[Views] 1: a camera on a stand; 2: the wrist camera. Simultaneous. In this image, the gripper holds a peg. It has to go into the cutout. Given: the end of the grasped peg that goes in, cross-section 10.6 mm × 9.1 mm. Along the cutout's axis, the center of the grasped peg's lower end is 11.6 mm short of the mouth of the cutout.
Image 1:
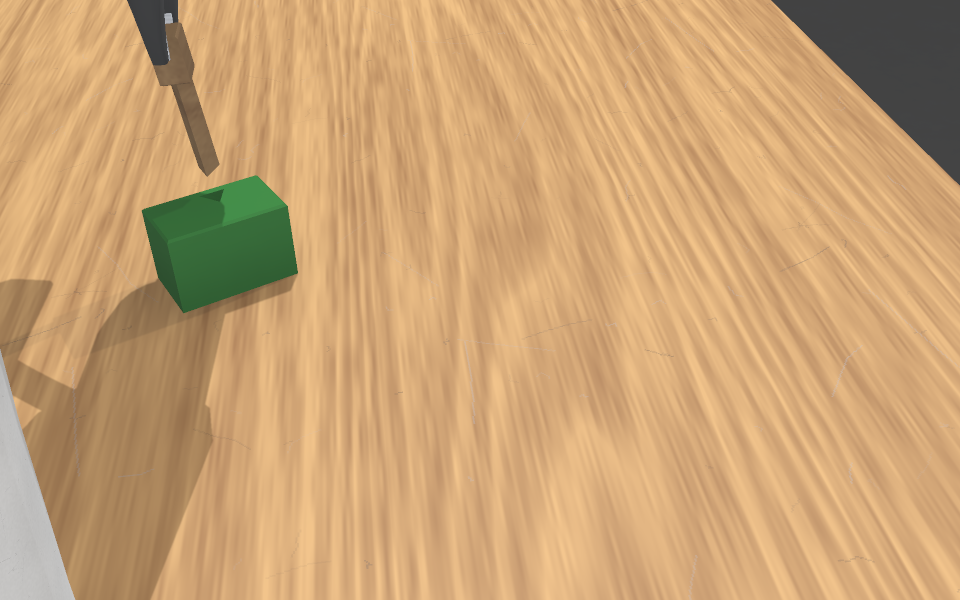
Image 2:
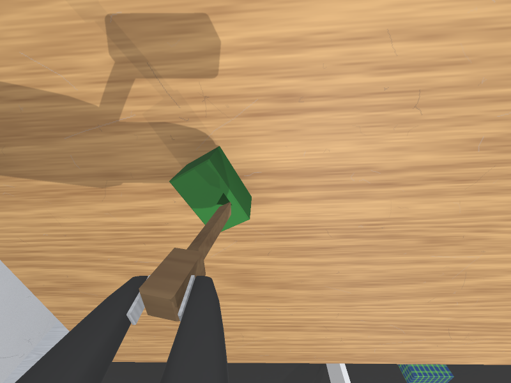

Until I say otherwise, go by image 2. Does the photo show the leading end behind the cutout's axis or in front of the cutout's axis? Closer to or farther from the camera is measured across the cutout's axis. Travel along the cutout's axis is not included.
In front
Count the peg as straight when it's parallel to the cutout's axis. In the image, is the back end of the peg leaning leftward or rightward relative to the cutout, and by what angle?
Leftward, 10°
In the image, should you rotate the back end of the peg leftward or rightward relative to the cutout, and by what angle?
Rightward, 10°
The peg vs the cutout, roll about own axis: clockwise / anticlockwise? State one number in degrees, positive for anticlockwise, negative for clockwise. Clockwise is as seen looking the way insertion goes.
-29
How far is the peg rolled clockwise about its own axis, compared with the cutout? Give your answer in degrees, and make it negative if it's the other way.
29
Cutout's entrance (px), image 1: (214, 195)
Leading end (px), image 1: (208, 170)
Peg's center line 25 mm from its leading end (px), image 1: (195, 128)
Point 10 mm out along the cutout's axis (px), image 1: (210, 177)
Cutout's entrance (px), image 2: (223, 200)
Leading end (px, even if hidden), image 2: (227, 207)
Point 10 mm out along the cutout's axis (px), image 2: (221, 207)
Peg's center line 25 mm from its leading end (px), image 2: (214, 226)
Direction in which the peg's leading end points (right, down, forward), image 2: [0.19, -0.40, 0.90]
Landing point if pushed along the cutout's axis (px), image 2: (229, 199)
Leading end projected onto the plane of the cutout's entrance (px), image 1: (212, 191)
